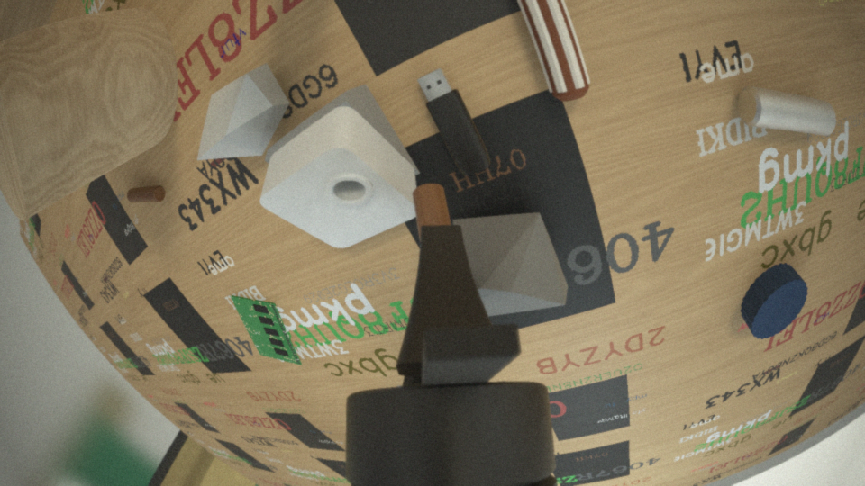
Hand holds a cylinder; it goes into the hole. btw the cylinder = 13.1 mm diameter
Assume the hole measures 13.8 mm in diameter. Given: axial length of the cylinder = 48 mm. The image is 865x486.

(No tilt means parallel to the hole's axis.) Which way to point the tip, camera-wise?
Away from the camera.

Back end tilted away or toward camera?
away

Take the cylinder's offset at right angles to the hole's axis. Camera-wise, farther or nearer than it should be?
Nearer

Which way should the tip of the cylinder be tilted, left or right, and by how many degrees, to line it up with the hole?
Right, 5.0 degrees

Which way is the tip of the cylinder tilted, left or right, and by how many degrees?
Left, 5.0 degrees

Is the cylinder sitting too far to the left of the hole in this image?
No

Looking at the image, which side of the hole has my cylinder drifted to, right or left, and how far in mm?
Right, 32.7 mm
